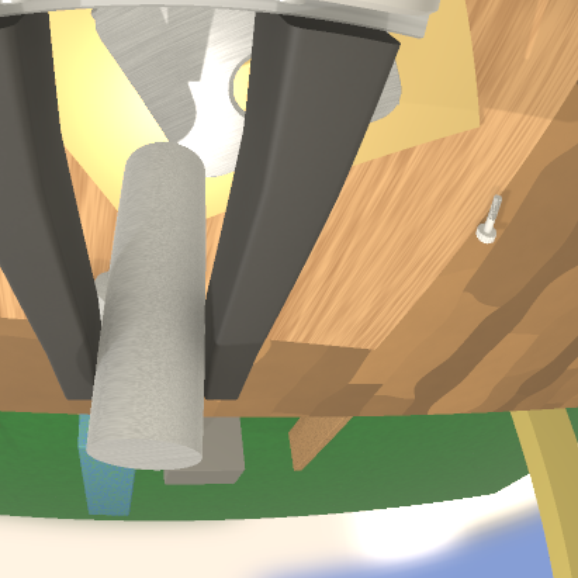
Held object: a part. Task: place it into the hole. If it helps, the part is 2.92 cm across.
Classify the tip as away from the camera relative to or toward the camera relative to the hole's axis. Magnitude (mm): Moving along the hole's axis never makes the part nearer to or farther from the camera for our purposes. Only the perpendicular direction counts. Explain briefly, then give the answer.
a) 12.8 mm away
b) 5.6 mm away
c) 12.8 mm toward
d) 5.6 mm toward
Tip at (164, 172), hole at (272, 88)
Gap along the axis ≈ 22.8 mm
Pushed straight in, it lands at (162, 140)
Its miss has a component of 28.3 px away from the camera
Scale that way ≈ 2.21 px/mm
Offset = 28.3 / 2.21 = 12.8 mm
So: a

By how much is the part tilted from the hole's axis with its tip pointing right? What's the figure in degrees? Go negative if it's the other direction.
6

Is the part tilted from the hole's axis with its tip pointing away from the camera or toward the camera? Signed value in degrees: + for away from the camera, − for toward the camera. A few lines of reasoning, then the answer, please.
Tip at (164, 172)
50 mm back along its center line: (156, 284)
If it were straight, that would be at (170, 273)
The difference has a component of 9.0 px away from the camera
At about 2.35 px/mm, that's 9.0 / 2.35 = 3.8 mm
Its back end leans asin(3.8 / 50) = 4° that way, so its tip points toward the camera
So: -4
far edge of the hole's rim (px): (277, 120)
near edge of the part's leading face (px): (153, 142)
